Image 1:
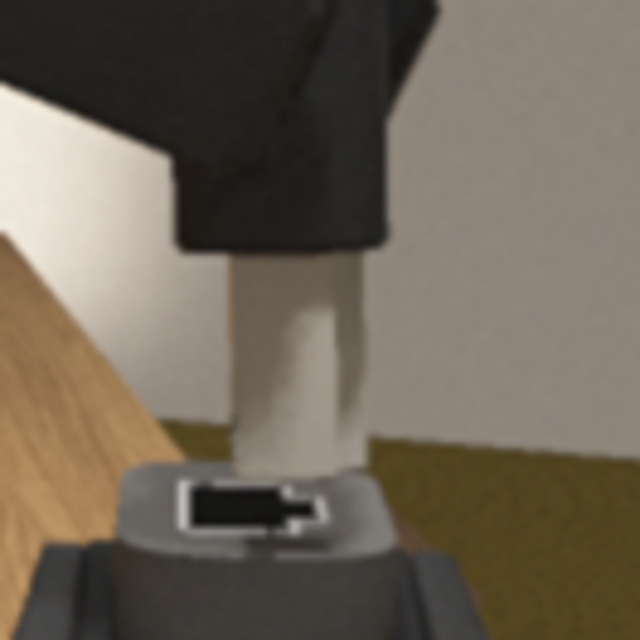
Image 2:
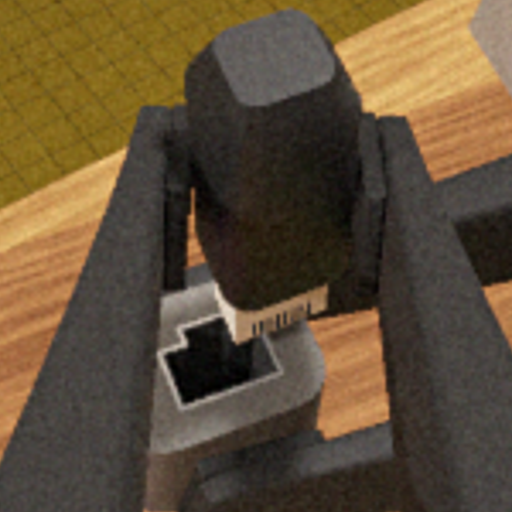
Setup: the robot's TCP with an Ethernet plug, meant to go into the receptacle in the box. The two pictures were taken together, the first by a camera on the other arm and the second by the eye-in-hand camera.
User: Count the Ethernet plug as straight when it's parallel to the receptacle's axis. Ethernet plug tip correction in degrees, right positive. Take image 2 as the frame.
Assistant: -2
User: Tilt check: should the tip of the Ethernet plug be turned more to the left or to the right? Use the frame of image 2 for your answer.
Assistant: left
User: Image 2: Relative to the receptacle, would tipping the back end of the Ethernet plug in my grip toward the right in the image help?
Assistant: Yes
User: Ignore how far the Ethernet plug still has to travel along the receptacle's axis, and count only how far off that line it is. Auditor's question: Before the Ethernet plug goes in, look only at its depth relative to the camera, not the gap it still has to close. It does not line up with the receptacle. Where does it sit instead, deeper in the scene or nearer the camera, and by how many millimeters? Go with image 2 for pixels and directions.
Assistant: Deeper in the scene, 5.8 mm
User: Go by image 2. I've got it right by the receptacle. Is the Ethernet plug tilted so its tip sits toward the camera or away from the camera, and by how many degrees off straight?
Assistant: Tip away from the camera, 5°
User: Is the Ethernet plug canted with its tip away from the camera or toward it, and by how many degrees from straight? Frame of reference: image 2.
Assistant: Tip away from the camera, 5°
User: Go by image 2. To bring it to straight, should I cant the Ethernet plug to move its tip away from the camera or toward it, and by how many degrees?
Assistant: Tip toward the camera, 5°
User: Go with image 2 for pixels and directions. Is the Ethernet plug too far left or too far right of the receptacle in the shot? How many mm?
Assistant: Right, 5.4 mm
